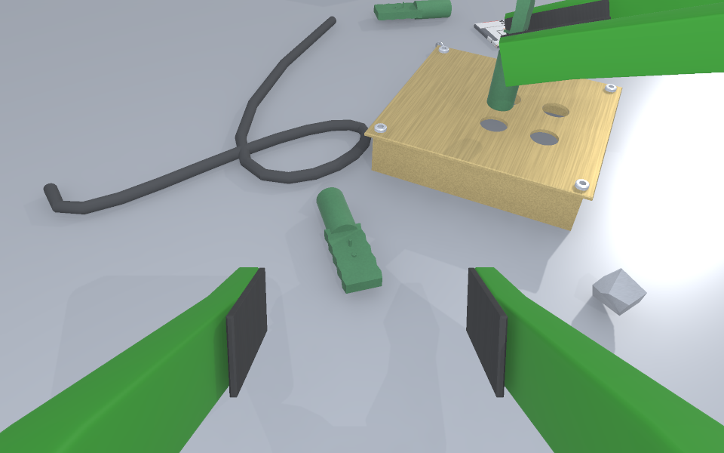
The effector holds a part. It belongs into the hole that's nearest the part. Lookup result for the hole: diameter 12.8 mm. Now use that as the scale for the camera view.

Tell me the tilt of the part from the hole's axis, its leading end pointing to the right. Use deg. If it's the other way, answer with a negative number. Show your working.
Leading end at [499, 104]
30 mm back along its center line: [516, 40]
If it were straight, that would be at [513, 40]
The difference has a component of 2.7 px to the right
At about 2.48 px/mm, that's 2.7 / 2.48 = 1.1 mm
Its rear end leans asin(1.1 / 30) = 2° that way, so its leading end points to the left
Answer: -2
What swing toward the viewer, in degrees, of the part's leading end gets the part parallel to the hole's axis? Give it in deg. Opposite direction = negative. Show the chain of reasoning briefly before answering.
If it were straight, the part would be seen about 60° from end-on
It's seen about 60° from end-on
Its rear end leans 60 - 60 = 0°
Answer: 0
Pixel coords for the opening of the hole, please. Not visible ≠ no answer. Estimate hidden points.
[493, 123]
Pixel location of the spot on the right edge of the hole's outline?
[507, 126]
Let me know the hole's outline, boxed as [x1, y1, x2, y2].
[480, 116, 507, 131]
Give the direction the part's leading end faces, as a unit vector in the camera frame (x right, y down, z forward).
[-0.06, 0.72, 0.69]
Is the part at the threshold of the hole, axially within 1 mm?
no
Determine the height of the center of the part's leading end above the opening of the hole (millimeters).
11.4 mm
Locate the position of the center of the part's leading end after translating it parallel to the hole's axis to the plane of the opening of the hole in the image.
[495, 125]
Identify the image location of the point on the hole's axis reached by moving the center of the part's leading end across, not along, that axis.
[498, 102]
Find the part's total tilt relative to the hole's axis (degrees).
2°
